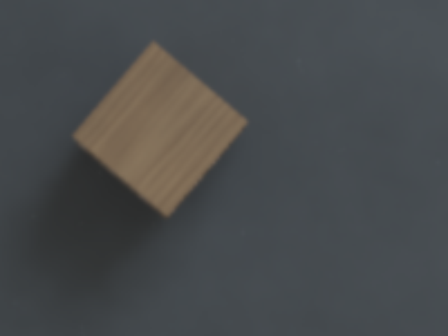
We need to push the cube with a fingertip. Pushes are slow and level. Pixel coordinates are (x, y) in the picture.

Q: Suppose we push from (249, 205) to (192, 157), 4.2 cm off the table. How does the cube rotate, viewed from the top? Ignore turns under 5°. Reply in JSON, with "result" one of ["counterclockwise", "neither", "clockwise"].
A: {"result": "neither"}
